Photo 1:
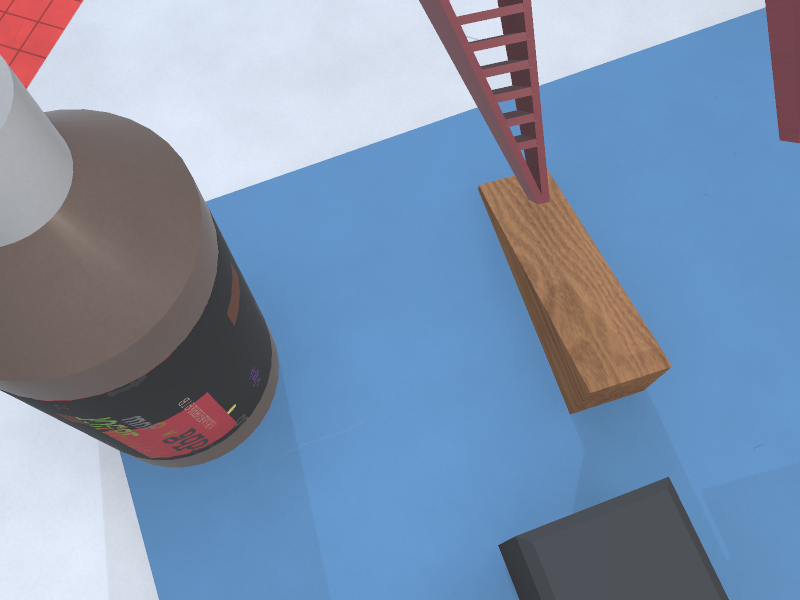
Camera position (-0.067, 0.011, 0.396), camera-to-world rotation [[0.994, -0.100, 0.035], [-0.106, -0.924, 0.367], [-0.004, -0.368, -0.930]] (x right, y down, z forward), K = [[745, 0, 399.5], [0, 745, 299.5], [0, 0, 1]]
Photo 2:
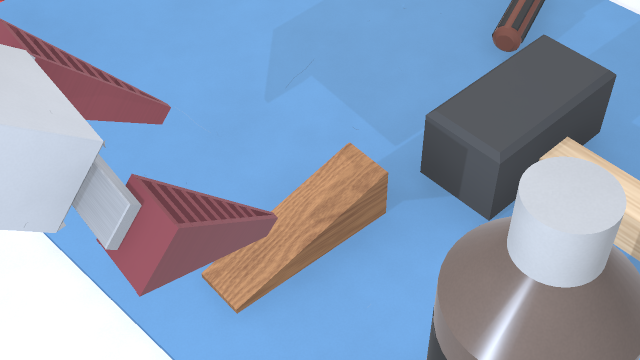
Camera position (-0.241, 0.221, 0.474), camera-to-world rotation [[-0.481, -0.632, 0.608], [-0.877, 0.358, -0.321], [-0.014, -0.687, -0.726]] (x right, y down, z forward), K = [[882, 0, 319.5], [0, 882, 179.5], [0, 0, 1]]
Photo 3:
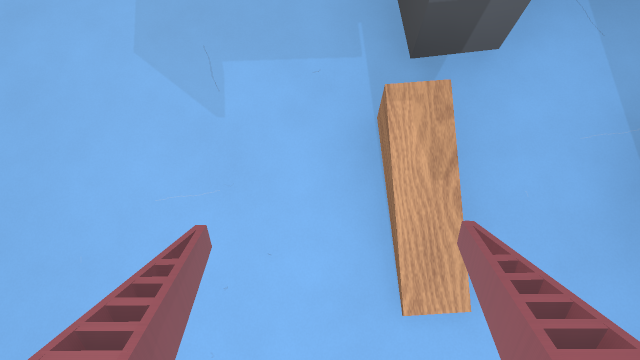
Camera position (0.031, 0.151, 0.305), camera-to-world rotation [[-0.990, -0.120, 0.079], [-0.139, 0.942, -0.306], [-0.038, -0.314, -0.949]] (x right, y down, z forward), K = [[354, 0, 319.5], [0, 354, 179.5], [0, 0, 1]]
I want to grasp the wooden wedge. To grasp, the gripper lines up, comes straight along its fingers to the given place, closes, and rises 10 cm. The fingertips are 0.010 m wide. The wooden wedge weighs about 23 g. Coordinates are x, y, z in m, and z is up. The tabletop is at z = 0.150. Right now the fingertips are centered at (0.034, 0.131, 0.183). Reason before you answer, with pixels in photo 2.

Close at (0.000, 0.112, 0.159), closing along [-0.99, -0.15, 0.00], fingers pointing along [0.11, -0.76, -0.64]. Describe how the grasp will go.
Open fingertips: (235, 181) and (344, 293)
Their height above the table: 0.009 m
Way in: clear.
The fingers overlap it by 0.010 m from their tips.
Width at the pads: 0.026 m
Once gripped, the pads press on it head-on.
Weight: about 23 g
Center of mass: (316, 217)
The pads can hold that.
Answer: It's held firmly, and lifts cleanly.
